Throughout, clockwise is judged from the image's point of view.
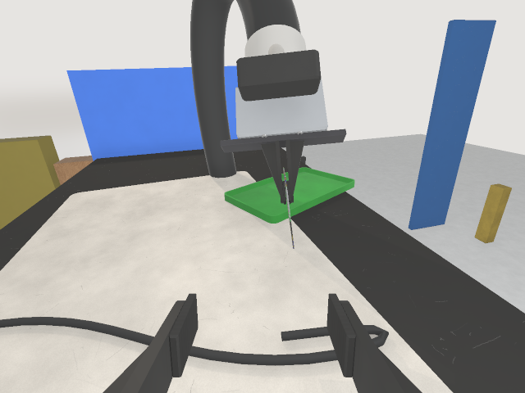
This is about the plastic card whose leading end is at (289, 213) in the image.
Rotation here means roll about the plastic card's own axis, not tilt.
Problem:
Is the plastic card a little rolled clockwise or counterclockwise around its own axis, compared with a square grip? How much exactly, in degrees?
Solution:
Counterclockwise, 2.5°

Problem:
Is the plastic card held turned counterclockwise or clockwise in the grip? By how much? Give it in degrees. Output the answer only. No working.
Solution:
Counterclockwise, 2.5°
